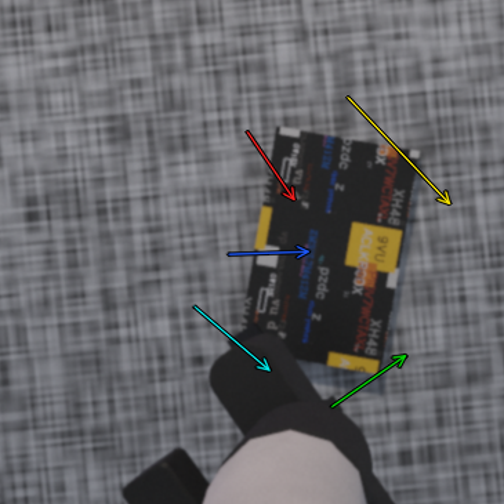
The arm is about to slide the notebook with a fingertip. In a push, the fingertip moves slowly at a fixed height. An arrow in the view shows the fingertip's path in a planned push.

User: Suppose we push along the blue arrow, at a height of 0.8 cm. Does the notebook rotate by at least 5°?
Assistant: No.
